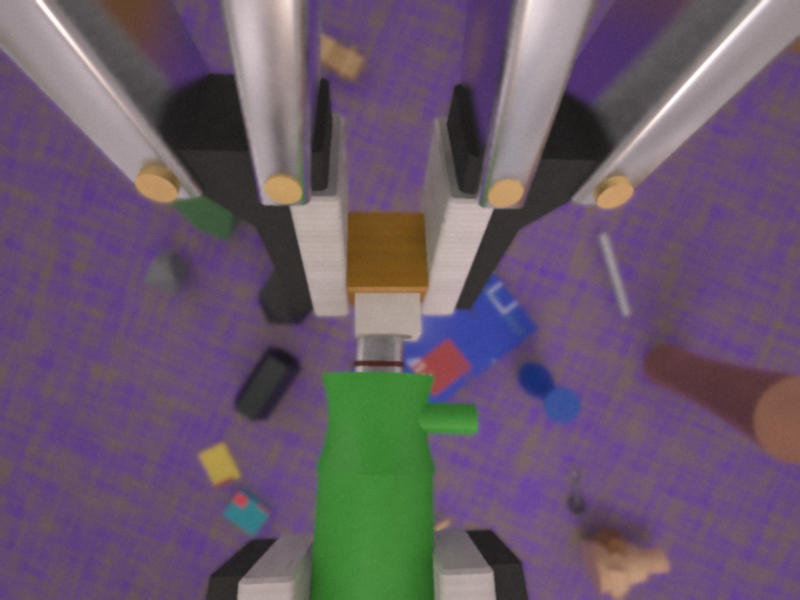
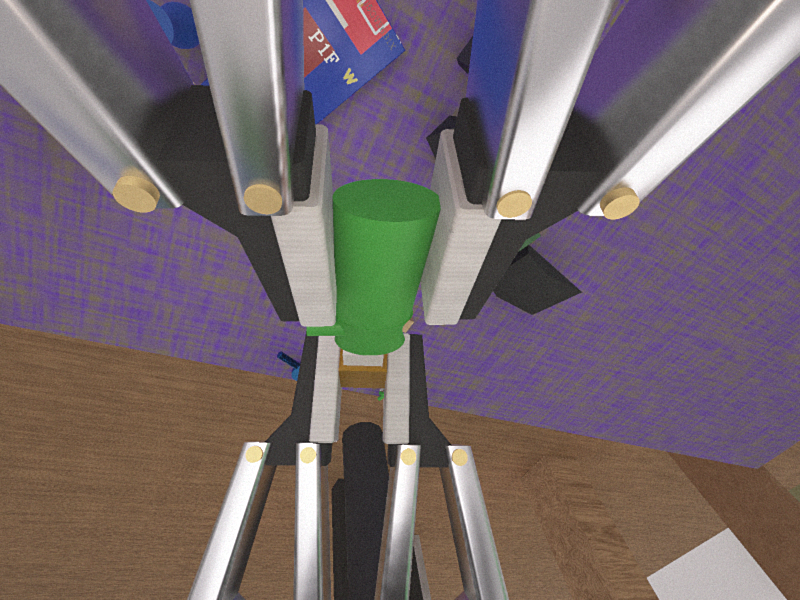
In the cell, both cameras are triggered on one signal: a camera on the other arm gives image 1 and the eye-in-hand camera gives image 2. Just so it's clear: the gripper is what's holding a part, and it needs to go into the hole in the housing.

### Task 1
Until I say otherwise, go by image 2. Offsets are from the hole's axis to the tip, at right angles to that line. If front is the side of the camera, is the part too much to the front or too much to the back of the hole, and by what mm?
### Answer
Too much to the front, 1.8 mm.
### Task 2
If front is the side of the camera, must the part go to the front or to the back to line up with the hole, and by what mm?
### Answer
To the back, 1.8 mm.
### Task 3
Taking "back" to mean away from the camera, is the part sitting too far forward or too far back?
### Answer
too far forward
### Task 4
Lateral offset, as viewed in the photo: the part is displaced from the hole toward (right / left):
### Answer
Right
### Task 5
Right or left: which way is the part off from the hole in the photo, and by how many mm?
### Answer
Right, 1.5 mm
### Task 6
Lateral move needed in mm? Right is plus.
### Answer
-1.5 mm
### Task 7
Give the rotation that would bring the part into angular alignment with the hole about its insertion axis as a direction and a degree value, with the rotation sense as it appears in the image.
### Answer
clockwise 3.2 deg
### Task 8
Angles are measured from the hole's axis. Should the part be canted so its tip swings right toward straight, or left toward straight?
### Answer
Right
